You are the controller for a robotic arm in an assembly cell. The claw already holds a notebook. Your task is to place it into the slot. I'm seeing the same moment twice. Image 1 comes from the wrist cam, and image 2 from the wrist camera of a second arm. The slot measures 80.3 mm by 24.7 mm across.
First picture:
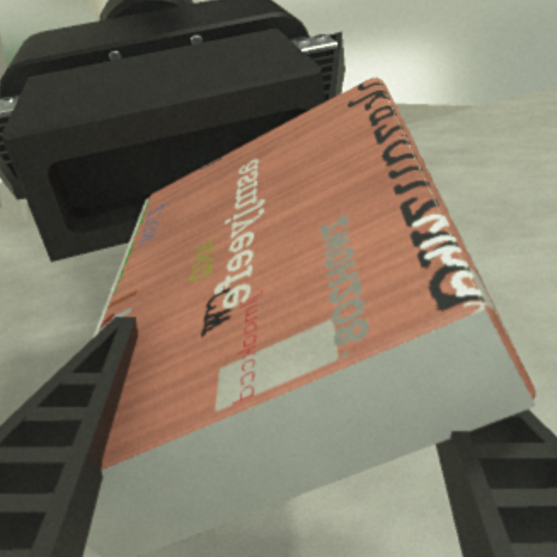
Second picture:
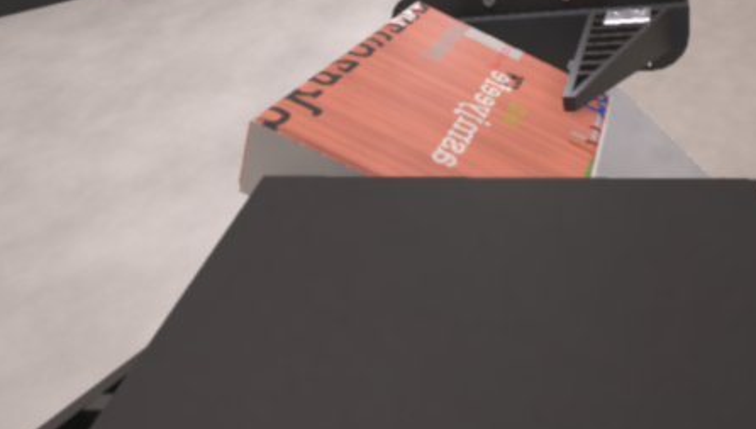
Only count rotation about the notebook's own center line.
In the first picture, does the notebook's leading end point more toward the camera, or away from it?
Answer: Away
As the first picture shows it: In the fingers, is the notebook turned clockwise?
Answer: No
